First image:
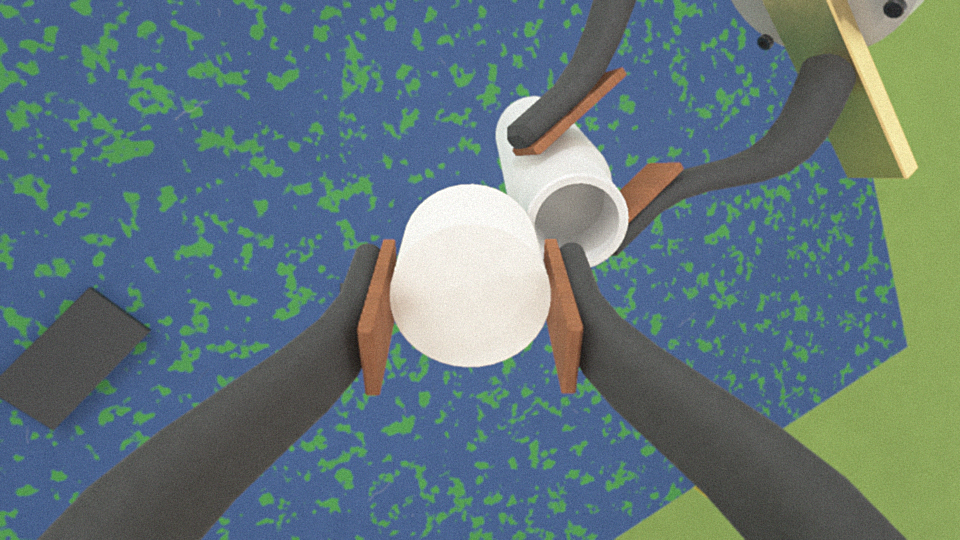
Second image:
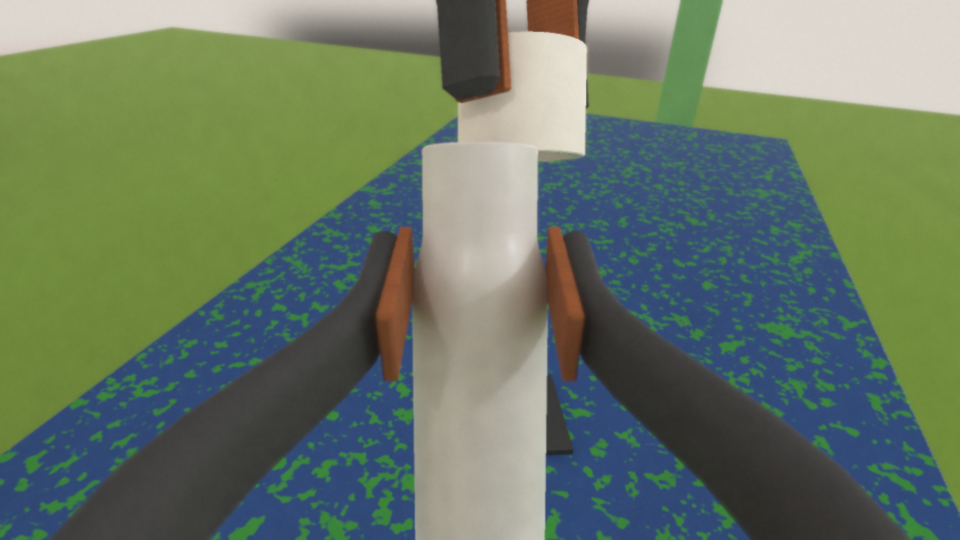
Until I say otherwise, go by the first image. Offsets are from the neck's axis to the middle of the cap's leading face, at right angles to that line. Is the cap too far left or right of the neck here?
left
